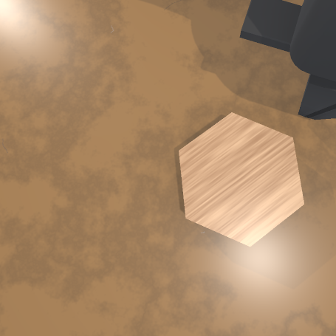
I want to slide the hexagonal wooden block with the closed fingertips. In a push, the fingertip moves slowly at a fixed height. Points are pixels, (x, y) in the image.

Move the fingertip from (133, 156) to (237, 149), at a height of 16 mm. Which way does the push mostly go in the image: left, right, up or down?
right

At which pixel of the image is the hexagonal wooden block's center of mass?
(238, 178)

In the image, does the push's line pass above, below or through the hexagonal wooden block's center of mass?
Above it

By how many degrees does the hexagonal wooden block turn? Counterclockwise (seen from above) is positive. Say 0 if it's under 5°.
-32
